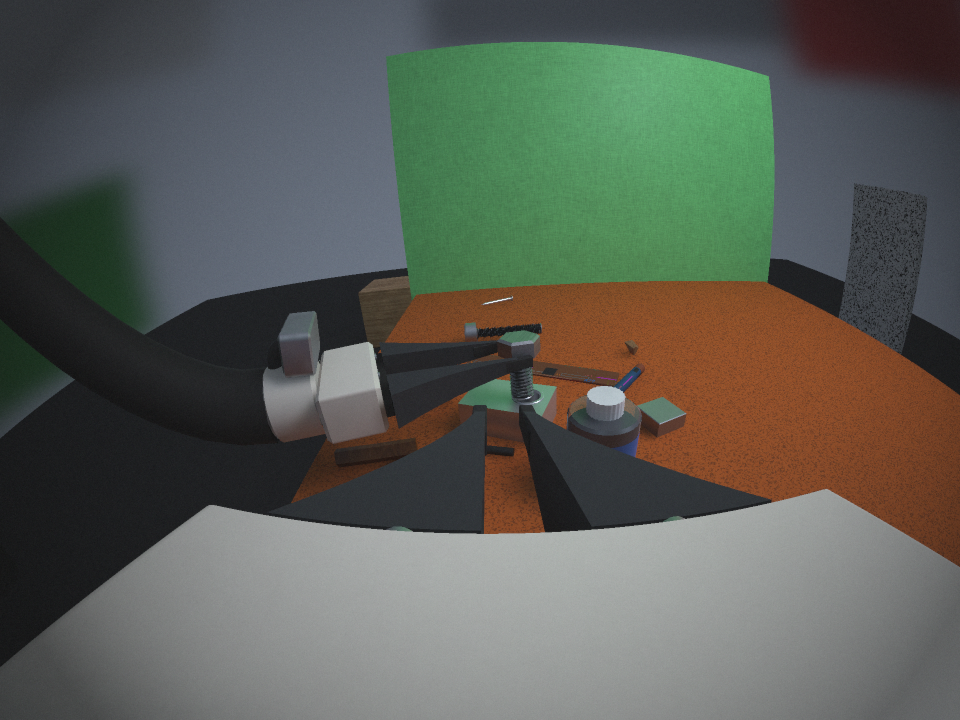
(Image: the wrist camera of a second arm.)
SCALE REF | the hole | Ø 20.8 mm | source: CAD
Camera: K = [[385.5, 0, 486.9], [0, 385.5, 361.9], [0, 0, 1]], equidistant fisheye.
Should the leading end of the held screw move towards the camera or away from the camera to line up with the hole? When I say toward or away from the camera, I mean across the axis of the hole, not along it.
Away
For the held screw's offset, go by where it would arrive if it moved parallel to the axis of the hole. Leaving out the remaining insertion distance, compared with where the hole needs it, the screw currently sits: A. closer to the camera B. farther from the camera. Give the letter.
A
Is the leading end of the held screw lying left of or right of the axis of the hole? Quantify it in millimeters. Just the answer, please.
Left, 4.7 mm
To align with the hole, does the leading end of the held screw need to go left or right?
Right
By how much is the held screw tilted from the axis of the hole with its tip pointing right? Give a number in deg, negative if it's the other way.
1.4
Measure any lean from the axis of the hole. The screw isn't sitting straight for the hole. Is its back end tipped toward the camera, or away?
Away
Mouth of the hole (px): (527, 395)
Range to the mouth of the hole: 34.0 cm
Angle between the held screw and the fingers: 89.7°
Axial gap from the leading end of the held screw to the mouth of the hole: 2.5 mm
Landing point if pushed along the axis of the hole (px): (522, 397)
